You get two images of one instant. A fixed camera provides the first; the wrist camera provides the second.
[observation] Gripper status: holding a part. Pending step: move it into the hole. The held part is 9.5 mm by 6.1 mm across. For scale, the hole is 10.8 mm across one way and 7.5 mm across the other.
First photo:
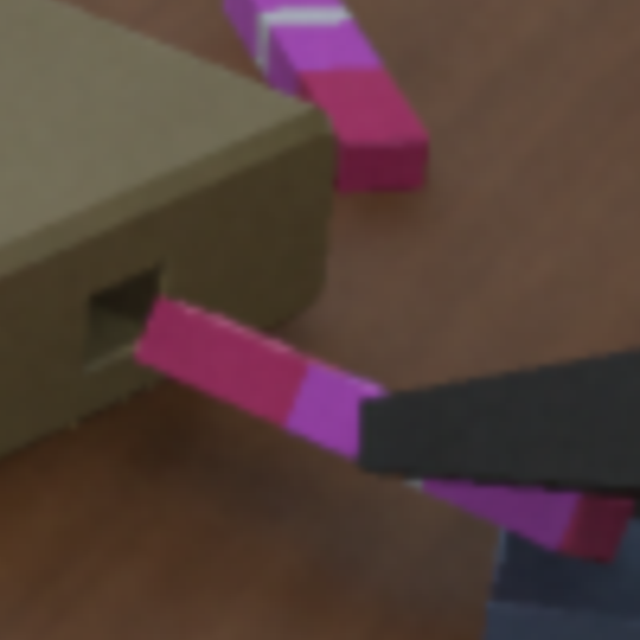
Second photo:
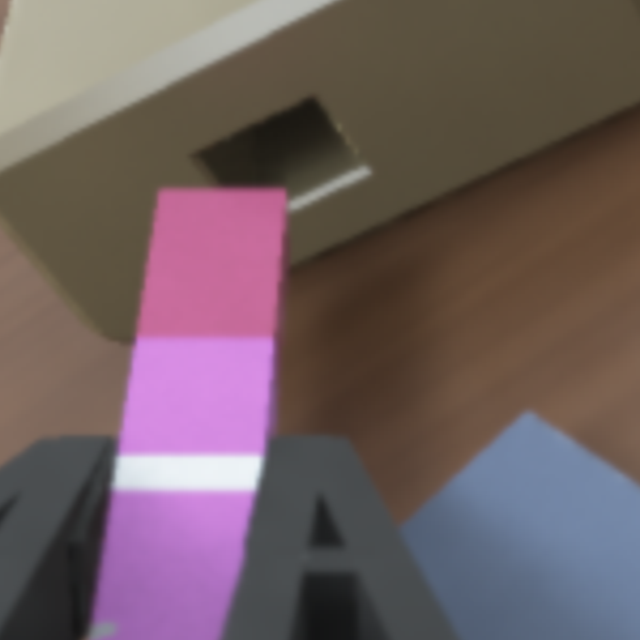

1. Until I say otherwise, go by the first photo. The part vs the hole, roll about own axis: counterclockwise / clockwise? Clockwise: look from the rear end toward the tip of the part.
Clockwise
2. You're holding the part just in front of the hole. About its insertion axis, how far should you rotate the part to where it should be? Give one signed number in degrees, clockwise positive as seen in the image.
-30°
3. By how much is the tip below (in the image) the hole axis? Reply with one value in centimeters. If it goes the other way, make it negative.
-0.02
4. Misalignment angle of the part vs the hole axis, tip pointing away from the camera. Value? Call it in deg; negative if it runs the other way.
0
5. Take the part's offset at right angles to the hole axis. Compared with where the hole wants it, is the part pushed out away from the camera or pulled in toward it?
Pulled in
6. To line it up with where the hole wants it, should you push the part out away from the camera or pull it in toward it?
Push out
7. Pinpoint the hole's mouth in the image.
(126, 316)
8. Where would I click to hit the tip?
(170, 334)
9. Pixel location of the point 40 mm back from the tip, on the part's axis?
(511, 487)
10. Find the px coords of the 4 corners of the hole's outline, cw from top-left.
(90, 299), (166, 264), (161, 334), (86, 369)
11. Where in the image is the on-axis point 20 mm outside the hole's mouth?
(289, 390)
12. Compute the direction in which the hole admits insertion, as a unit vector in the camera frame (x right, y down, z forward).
[-0.76, -0.31, 0.57]
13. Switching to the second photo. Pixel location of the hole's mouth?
(280, 164)
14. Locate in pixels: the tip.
(226, 218)
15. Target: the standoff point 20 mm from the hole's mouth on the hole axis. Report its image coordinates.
(266, 320)
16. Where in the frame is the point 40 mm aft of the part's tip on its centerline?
(182, 585)
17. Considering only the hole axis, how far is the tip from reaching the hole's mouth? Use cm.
0.79 cm
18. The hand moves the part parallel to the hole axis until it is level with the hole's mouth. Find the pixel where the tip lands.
(233, 159)
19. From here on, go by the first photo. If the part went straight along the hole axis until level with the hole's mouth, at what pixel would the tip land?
(106, 305)
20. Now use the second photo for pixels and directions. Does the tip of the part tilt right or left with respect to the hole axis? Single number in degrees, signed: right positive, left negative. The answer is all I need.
0
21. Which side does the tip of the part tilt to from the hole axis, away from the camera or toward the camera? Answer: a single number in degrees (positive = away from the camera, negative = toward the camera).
0
